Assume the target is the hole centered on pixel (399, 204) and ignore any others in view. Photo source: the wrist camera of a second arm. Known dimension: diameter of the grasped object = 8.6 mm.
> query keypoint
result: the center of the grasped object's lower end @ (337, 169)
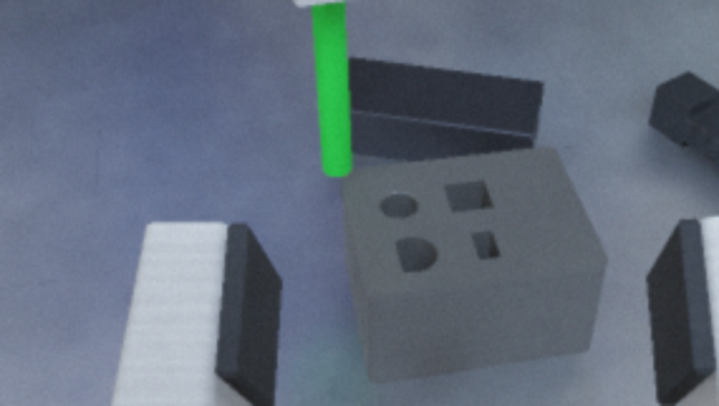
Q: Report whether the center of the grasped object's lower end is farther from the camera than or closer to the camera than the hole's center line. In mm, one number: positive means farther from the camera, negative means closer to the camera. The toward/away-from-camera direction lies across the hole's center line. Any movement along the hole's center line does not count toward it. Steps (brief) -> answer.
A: Bottom at (337, 169), hole at (399, 204)
Gap along the axis ≈ 1.6 mm
Pushed straight in, it lands at (337, 173)
Its miss has a component of 32.7 px farther from the camera
Scale that way ≈ 2.27 px/mm
Offset = 32.7 / 2.27 = 14.4 mm
=> 14.4
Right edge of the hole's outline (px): (417, 204)
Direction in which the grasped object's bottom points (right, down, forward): [-0.03, 0.76, 0.65]
